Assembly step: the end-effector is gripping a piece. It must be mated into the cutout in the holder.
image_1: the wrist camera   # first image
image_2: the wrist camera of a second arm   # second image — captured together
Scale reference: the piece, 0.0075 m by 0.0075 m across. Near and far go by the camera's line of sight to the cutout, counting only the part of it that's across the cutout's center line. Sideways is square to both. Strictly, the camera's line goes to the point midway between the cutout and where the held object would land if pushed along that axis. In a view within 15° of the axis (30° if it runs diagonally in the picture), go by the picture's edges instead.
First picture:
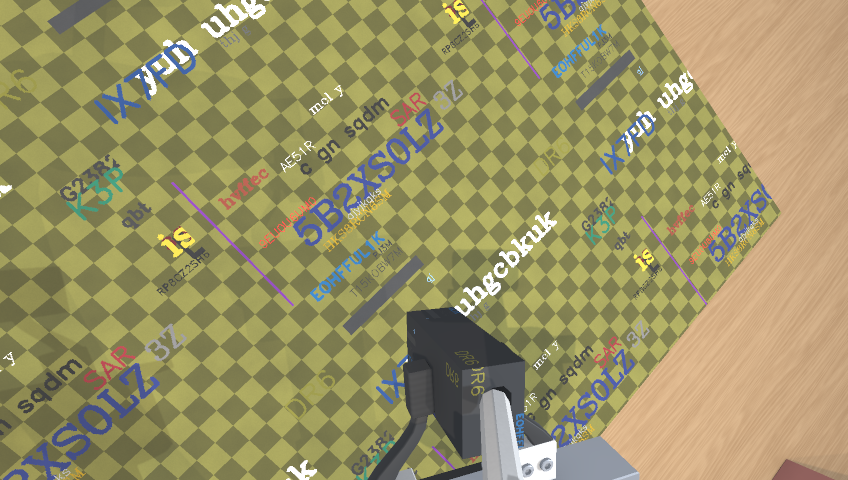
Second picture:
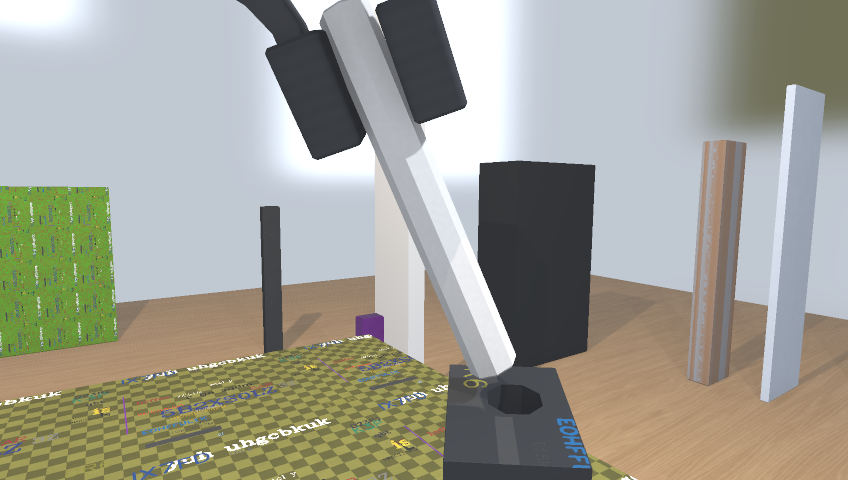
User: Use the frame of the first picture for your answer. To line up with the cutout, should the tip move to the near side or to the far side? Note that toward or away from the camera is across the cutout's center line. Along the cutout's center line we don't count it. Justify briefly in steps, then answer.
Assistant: The first picture: tip at (494, 402), cutout at (497, 401)
The second picture: tip at (494, 366), cutout at (514, 398)
Let g be the gap along the axis, d the offset away from the first picture's camera, and s the offset to the right in the first picture
s ≈ -0.9 mm
In the first picture it looks -0.4 mm out along the axis: 0.6 g + 0.8 d = -0.4
In the second picture it looks 4.7 mm out along the axis: 0.85 g - 0.35 d + 0.38 s = 4.7
Solving: g = 4.4 mm, d = -3.8 mm
Answer: Far side

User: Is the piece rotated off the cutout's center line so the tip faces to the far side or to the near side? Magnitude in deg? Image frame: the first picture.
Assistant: Far side, 17°

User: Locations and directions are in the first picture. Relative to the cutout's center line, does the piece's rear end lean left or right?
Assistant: Left

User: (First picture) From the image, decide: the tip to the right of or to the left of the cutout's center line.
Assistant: Left

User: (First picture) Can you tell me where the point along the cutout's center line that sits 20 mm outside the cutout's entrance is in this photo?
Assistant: (534, 438)

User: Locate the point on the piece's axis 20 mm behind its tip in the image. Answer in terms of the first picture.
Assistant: (498, 441)

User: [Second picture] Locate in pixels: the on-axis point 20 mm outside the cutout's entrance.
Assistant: (518, 281)

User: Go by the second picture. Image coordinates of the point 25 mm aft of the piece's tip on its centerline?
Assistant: (435, 228)

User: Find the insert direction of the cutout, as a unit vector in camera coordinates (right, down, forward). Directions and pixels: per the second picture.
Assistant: [0.01, 0.97, 0.23]

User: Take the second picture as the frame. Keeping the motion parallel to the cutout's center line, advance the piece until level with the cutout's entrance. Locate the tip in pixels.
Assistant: (493, 390)

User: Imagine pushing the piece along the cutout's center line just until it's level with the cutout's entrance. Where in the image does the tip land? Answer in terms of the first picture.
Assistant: (487, 395)
